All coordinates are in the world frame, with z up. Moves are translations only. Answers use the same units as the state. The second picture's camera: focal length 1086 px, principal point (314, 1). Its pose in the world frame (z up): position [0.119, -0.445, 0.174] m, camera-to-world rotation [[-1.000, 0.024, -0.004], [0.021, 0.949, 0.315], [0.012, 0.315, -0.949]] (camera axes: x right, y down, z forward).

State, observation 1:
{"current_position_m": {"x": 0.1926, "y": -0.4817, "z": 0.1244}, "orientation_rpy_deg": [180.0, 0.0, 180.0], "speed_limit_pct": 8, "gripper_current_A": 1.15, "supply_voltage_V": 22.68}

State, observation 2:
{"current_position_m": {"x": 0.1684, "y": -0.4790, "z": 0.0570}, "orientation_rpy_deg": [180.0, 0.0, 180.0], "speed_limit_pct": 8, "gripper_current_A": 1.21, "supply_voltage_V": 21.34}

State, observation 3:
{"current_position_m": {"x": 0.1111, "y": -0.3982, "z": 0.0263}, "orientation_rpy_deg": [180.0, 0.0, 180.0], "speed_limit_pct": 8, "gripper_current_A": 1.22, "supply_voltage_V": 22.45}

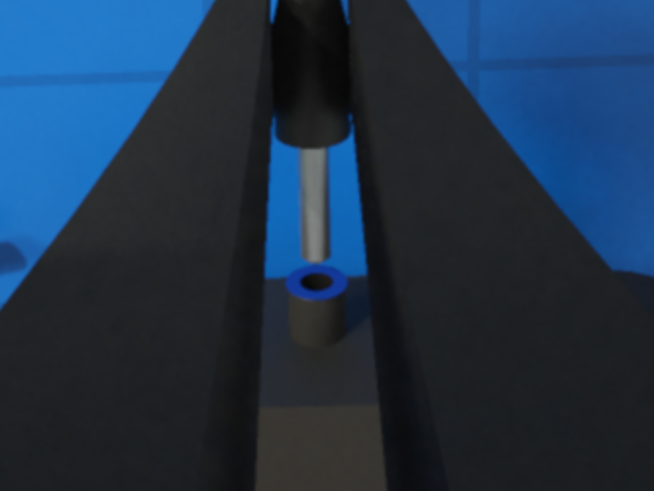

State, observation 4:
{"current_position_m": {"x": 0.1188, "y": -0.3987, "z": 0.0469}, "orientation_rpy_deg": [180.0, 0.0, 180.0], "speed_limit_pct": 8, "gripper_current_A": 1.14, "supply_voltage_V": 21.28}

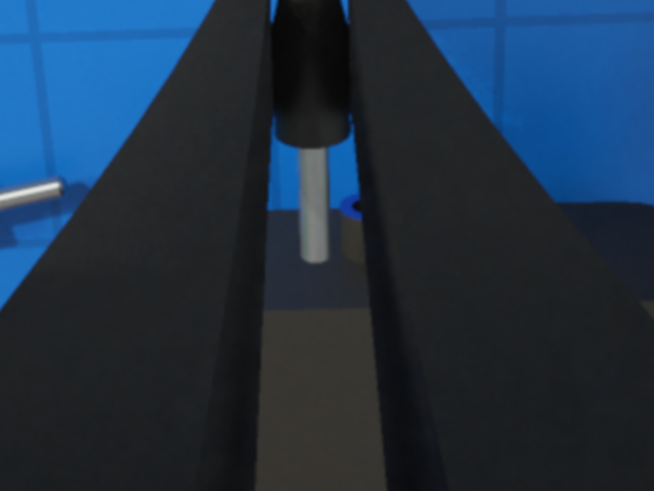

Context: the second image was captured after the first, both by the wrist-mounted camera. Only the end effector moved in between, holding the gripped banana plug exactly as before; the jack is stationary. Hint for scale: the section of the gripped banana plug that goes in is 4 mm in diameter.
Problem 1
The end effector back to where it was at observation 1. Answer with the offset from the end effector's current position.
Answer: {"x": 0.0738, "y": -0.0830, "z": 0.0775}
